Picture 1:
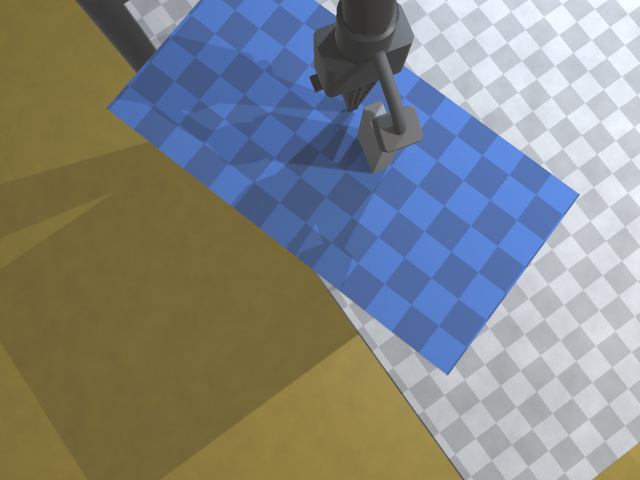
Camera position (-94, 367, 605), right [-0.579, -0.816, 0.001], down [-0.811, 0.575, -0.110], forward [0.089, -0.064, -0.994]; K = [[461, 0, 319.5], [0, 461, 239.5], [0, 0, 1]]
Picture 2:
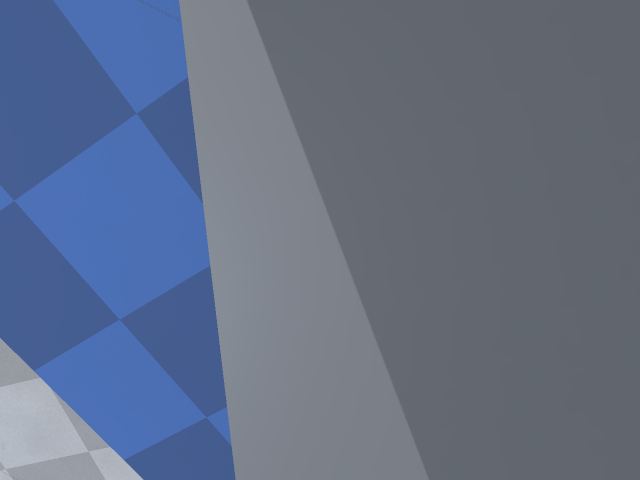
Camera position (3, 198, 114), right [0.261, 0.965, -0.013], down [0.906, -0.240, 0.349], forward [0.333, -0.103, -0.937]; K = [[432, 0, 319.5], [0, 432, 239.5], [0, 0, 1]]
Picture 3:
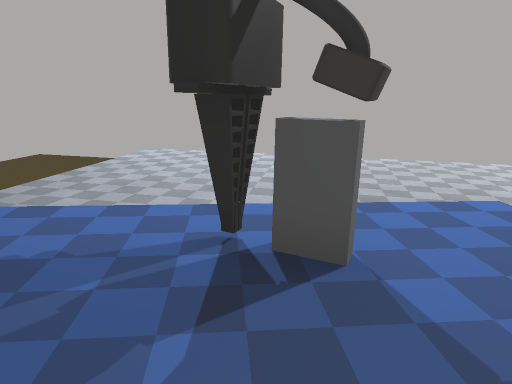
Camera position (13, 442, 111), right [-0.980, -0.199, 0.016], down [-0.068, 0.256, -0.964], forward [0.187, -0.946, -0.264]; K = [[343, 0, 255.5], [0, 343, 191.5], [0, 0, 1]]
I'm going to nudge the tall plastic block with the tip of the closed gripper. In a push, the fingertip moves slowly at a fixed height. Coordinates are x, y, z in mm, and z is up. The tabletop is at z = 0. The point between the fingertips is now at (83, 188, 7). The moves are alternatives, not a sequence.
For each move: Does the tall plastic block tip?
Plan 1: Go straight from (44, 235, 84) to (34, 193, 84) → Yes
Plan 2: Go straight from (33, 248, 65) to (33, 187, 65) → Yes
